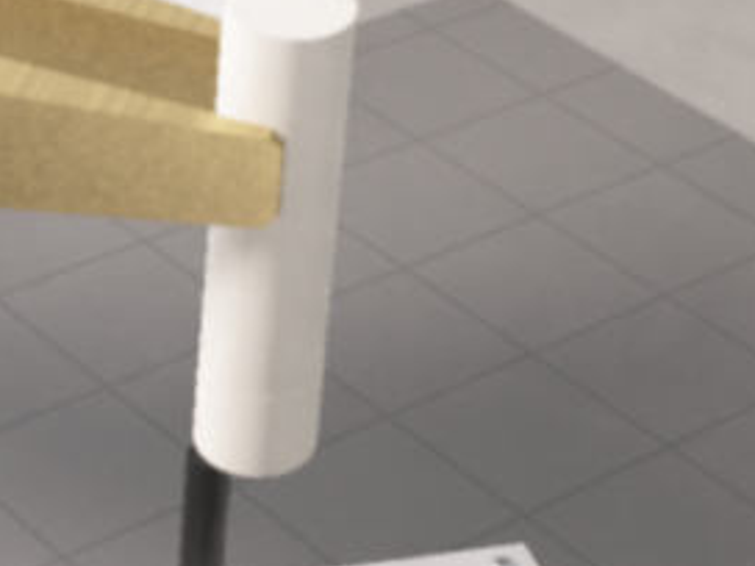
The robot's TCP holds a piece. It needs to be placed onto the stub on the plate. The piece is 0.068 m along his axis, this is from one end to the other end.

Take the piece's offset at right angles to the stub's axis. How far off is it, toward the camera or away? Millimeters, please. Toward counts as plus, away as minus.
+1.6 mm
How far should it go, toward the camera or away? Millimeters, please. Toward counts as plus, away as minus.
-1.6 mm
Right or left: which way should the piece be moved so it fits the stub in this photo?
left
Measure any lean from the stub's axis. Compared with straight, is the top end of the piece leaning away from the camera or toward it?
Toward
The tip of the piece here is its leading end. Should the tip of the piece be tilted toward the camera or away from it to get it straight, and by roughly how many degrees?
Toward the camera, 5°
